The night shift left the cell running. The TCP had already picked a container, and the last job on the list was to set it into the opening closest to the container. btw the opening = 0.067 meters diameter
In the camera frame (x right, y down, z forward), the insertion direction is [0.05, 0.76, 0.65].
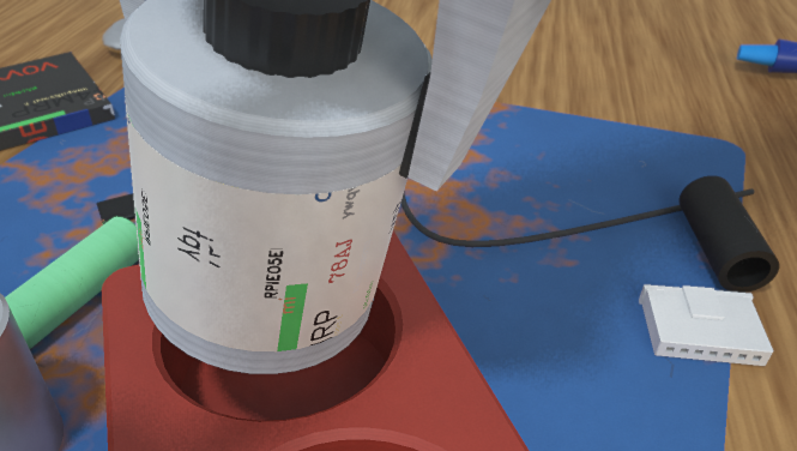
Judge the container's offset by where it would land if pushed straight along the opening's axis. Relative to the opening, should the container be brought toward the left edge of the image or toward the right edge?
It should be brought toward the right edge.
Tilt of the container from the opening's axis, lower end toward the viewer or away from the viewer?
away
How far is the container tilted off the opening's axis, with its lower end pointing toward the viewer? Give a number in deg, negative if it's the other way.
-7
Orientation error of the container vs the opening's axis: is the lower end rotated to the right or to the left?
left
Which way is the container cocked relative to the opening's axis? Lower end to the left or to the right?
left
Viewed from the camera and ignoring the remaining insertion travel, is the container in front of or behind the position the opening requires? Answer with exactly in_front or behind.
behind
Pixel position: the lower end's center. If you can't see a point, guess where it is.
[259, 285]
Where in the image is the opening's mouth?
[277, 321]
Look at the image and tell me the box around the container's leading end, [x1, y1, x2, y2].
[150, 215, 363, 371]
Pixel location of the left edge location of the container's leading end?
[149, 287]
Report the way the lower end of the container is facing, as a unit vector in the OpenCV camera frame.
[-0.13, 0.68, 0.72]
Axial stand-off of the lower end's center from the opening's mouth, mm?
10.4 mm
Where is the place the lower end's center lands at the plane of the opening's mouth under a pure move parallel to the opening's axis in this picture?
[262, 312]
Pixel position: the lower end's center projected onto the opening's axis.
[274, 293]
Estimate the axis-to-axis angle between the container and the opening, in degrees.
12°
